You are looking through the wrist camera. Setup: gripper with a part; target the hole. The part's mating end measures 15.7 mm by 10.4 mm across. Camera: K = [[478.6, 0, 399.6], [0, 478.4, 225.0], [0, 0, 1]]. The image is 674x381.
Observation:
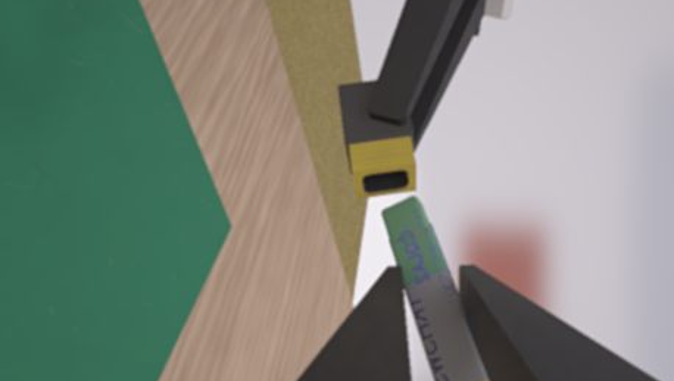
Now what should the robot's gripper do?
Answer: Tilt the part's tail end 8° left, pivoting on its tip. Roll it 20° clockwise, as seen from its tail end. Shift the part 4 mm left and 10 mm to the near side. Then push it straight in.
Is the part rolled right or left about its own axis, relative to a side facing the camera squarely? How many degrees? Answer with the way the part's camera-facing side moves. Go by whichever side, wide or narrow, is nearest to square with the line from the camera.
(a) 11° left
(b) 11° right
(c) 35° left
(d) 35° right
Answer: a
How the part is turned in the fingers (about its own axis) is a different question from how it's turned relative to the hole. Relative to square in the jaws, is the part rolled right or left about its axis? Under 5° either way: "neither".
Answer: left
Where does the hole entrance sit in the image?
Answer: (385, 181)
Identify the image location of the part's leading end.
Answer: (401, 207)
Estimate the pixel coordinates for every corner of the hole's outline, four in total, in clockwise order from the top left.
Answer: (362, 176), (406, 170), (407, 187), (365, 193)
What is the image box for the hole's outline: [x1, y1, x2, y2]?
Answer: [362, 170, 407, 193]
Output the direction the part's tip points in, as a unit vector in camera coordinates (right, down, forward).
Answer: [-0.29, -0.83, 0.47]
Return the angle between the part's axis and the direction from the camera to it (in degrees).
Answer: 60
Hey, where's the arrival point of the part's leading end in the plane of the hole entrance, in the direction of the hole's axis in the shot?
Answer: (398, 194)
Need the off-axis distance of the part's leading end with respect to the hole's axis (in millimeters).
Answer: 11
